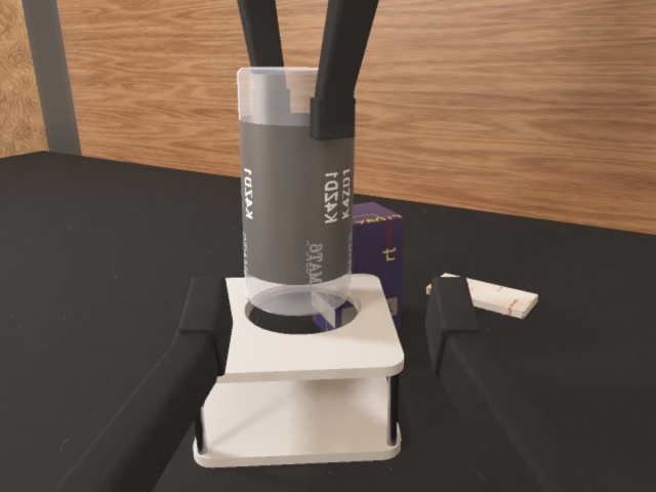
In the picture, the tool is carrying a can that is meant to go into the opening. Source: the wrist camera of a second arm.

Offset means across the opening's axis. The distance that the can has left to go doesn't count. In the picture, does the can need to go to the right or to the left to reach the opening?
It needs to go to the right.

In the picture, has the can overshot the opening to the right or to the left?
It has overshot to the left.

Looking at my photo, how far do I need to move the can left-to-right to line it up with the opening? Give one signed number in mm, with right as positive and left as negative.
+2.5 mm

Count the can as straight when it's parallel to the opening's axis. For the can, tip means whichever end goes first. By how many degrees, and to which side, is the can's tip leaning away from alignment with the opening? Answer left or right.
2 degrees, left

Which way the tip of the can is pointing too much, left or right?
It points too much to the left.

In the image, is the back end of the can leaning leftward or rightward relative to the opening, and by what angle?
Rightward, 2°
